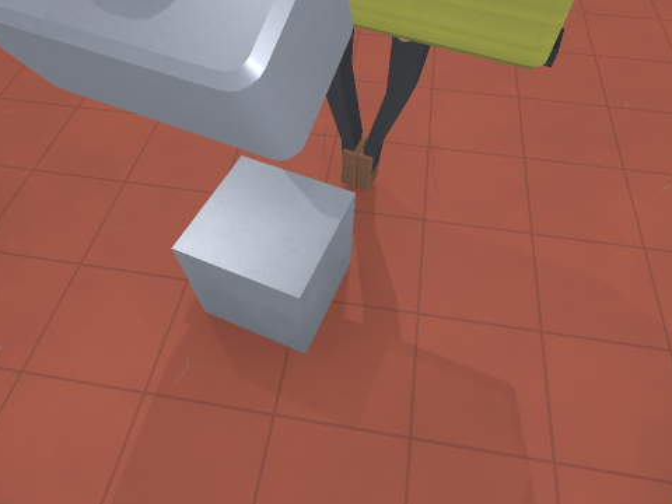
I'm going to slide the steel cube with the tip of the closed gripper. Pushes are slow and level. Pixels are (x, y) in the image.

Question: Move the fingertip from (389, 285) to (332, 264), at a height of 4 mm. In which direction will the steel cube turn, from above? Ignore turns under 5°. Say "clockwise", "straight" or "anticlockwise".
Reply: anticlockwise
